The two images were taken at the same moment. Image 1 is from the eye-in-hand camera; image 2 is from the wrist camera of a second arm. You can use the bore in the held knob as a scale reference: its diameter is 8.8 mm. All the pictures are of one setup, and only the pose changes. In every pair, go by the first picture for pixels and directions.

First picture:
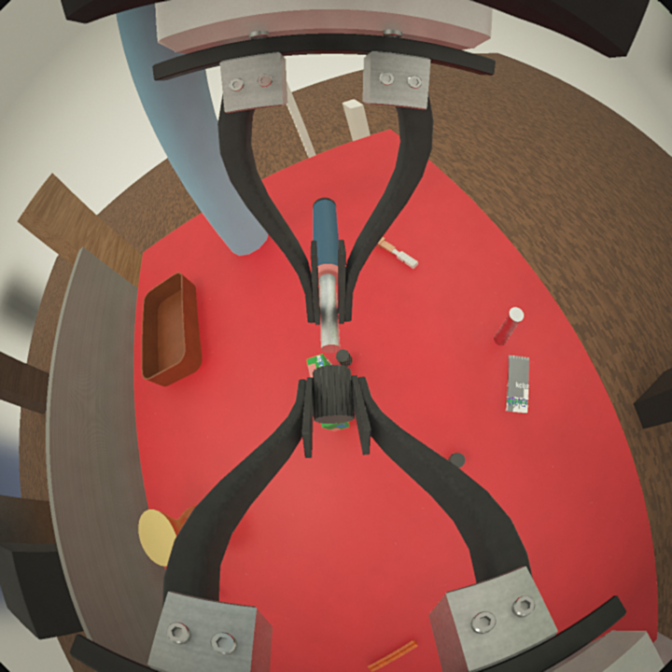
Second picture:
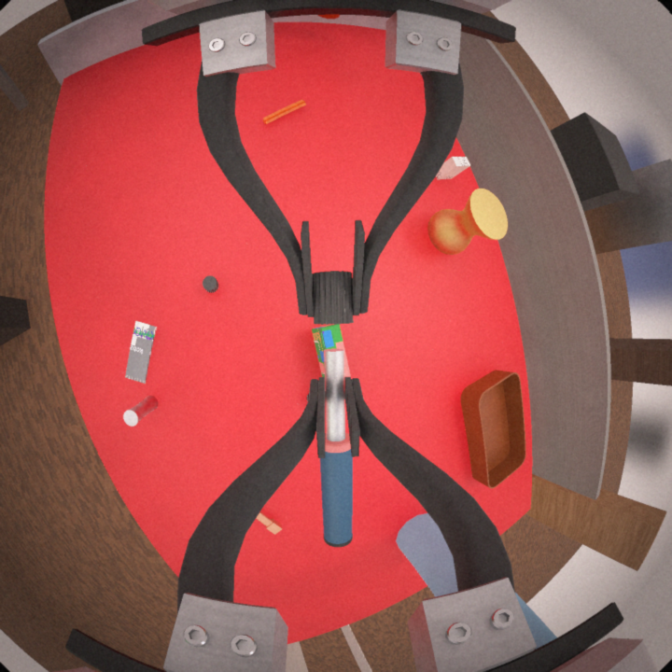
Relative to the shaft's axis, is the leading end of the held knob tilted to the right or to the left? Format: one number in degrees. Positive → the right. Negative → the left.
0

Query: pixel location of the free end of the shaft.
[330, 348]

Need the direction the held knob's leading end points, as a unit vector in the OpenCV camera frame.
[-0.05, -0.88, 0.48]

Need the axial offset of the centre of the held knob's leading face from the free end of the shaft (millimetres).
11.2

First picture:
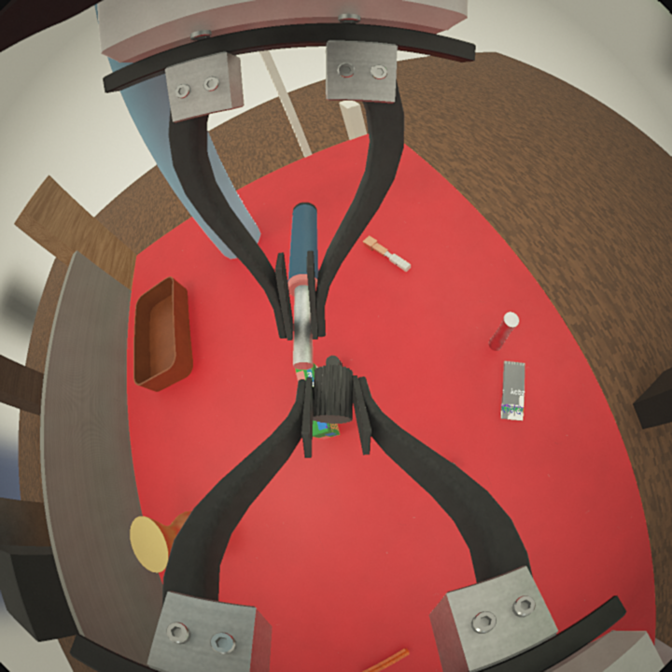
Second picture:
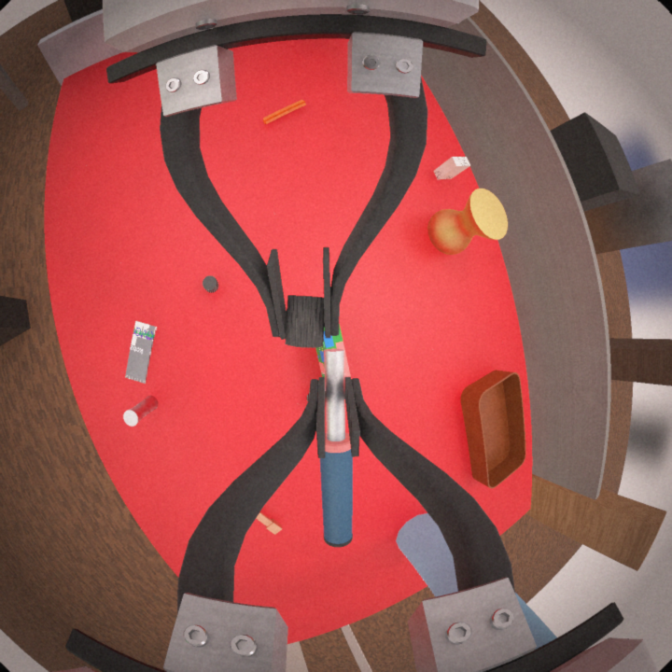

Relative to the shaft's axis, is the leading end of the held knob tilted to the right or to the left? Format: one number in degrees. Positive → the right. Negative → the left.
5

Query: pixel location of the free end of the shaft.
[303, 365]

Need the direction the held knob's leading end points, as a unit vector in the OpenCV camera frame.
[0.04, -0.88, 0.48]

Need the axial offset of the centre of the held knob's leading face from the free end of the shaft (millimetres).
2.0

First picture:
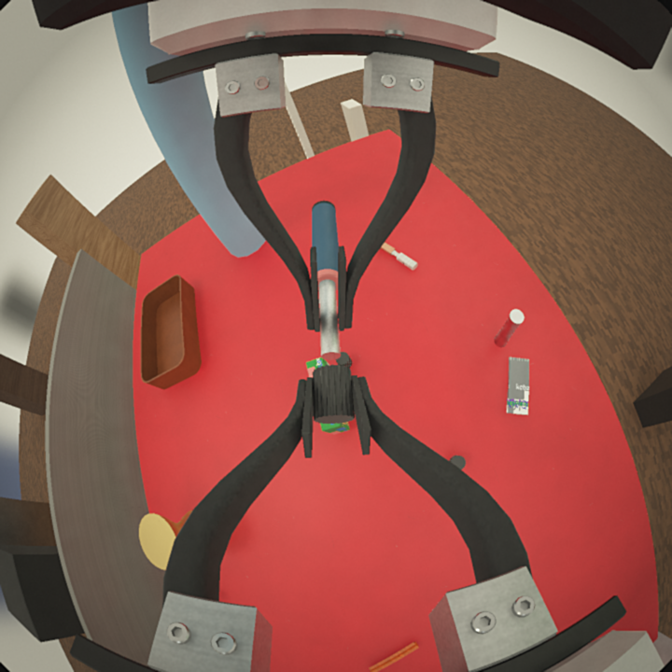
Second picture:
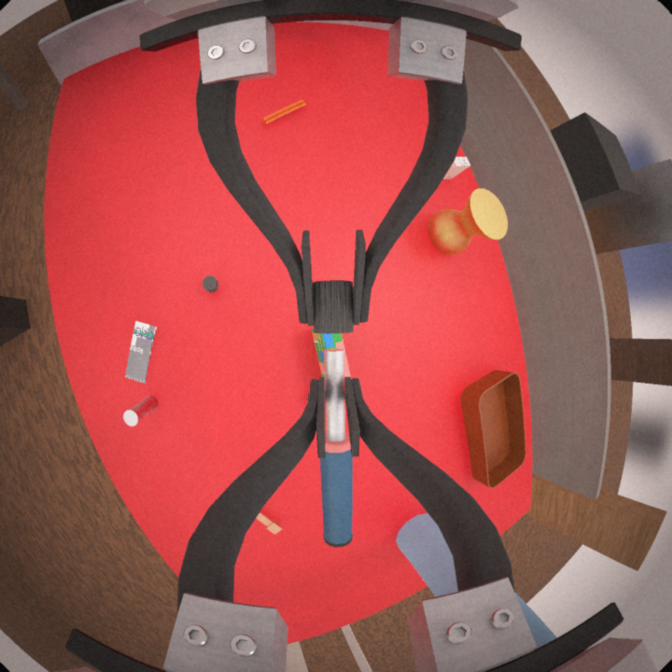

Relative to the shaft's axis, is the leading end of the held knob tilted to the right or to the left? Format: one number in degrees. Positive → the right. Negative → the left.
0

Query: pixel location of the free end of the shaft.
[330, 356]

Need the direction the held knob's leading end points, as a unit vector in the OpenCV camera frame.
[-0.05, -0.88, 0.48]

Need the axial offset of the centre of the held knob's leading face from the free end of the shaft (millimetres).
7.5

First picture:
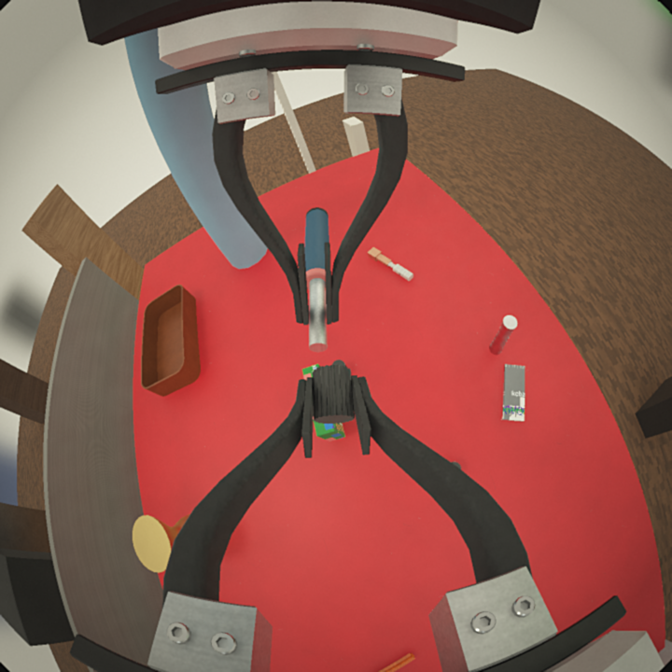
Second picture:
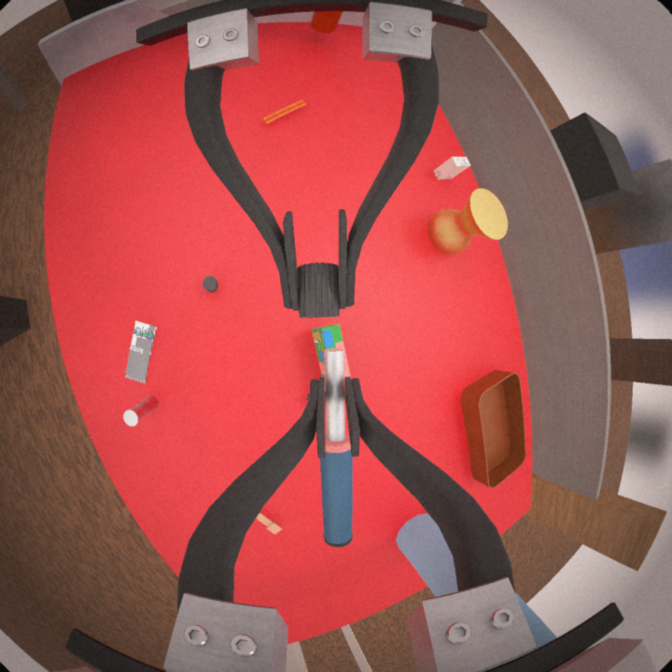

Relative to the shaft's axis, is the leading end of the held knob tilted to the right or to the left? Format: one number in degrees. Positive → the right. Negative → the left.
-1

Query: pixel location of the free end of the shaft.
[318, 347]

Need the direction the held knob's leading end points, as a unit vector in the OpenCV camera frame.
[-0.05, -0.88, 0.48]

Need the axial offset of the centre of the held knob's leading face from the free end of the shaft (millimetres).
13.9
